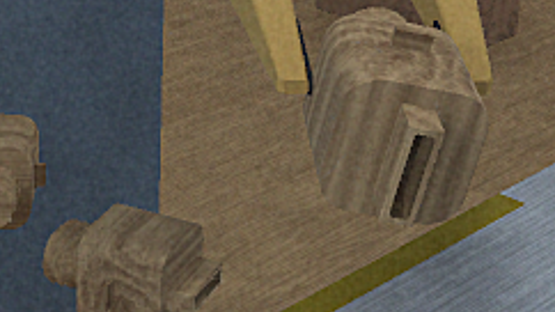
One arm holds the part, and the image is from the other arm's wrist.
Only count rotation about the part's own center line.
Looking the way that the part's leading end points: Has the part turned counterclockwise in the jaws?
yes
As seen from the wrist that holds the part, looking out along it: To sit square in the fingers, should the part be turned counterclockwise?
no
